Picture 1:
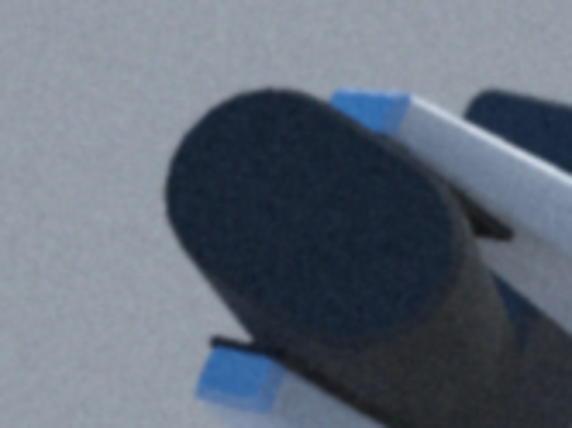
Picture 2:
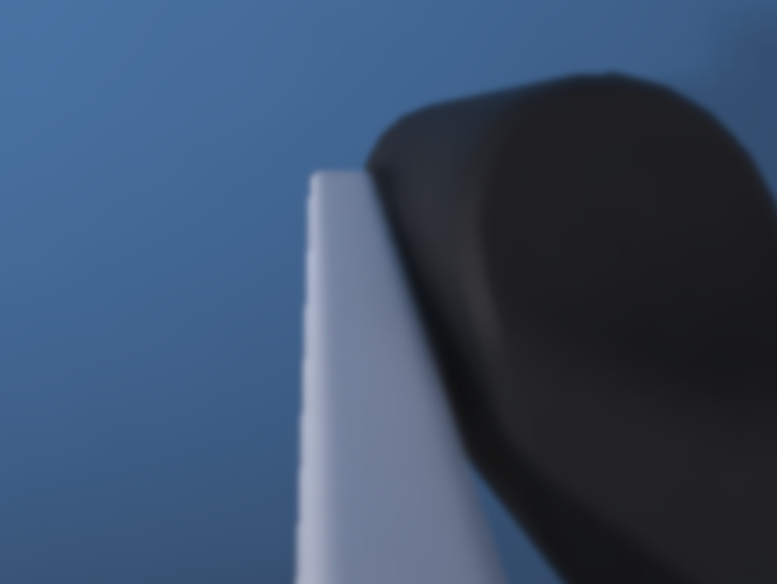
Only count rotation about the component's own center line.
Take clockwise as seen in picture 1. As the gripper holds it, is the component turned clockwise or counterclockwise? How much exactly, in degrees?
12.1° clockwise

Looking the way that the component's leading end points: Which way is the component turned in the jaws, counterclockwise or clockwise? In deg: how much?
12.1° counterclockwise
